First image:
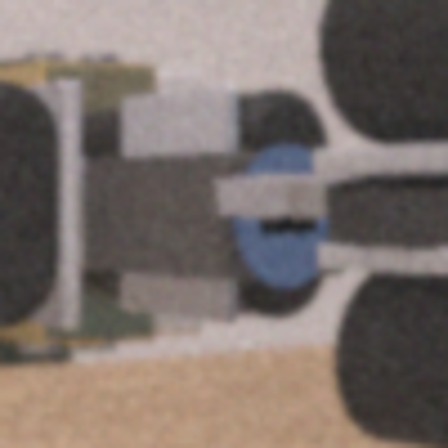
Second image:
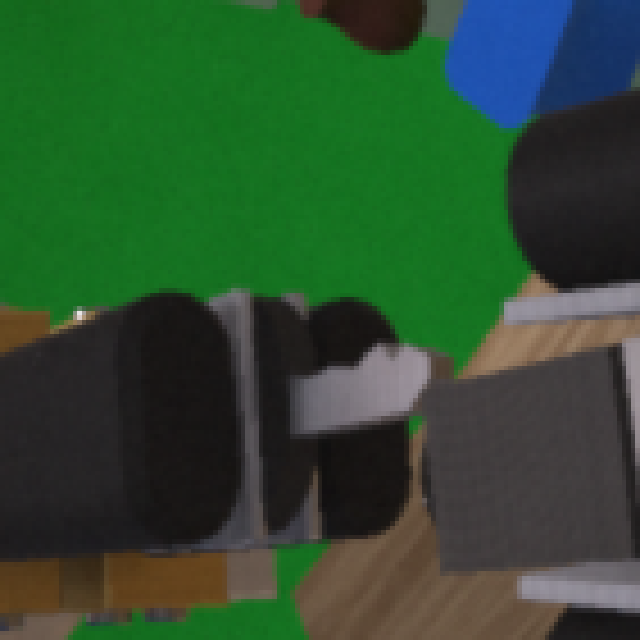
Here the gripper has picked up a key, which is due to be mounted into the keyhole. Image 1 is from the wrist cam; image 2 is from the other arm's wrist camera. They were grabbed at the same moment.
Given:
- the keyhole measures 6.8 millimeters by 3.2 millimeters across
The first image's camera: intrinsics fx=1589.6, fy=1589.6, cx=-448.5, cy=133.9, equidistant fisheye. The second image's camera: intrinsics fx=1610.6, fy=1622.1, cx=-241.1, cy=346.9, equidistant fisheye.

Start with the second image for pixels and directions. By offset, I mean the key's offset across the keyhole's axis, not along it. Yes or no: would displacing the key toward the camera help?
No

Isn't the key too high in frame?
Yes

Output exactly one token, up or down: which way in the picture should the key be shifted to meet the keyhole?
down

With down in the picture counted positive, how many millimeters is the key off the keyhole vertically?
-9.0 mm
